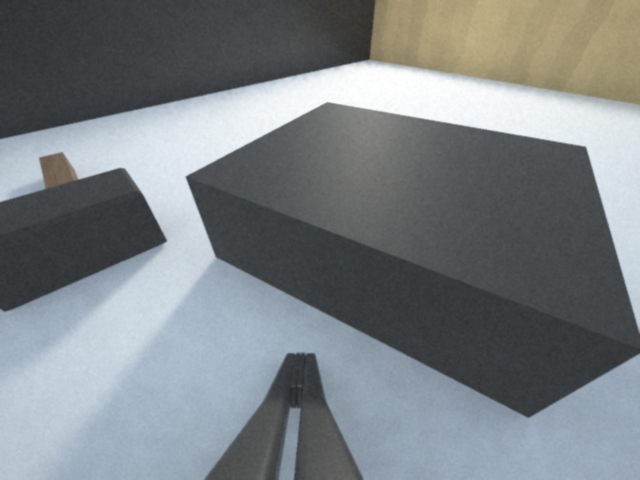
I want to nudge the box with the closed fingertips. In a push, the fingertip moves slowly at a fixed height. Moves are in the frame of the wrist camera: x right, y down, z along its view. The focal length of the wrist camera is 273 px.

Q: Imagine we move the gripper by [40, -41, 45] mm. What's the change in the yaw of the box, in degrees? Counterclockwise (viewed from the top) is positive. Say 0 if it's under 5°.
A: 0

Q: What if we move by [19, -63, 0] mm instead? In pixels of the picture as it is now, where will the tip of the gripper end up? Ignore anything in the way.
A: [336, 244]

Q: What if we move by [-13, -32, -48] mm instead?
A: [257, 332]

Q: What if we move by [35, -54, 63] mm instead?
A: [351, 255]

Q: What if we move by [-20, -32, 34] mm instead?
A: [275, 290]
